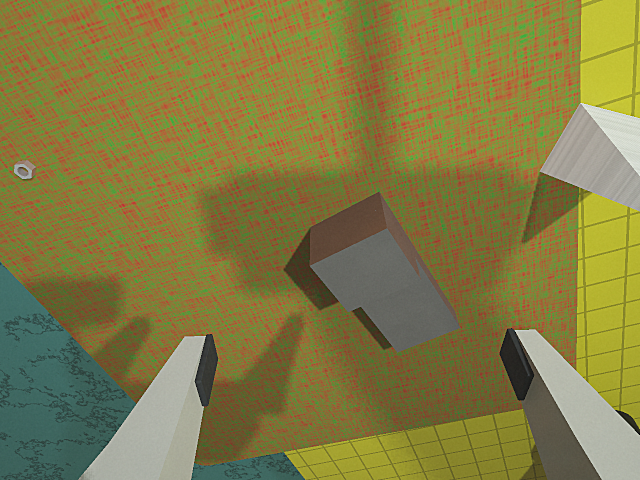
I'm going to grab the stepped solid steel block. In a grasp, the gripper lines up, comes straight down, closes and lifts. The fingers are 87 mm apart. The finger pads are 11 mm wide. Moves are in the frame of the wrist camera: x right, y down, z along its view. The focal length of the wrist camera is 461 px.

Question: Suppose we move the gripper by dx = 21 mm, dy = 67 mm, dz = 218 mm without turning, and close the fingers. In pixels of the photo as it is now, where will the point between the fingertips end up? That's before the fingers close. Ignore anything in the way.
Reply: (362, 366)

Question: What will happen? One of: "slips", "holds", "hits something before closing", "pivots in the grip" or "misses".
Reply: misses

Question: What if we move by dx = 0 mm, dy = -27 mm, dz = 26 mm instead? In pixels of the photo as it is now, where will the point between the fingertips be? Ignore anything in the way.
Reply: (352, 252)

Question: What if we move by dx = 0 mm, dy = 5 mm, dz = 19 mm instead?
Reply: (354, 344)

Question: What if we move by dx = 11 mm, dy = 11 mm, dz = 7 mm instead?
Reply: (390, 371)

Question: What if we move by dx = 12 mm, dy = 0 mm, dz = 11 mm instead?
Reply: (392, 335)

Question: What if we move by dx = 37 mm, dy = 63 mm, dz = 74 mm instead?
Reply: (426, 442)

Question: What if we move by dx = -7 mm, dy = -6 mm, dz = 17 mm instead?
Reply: (333, 313)
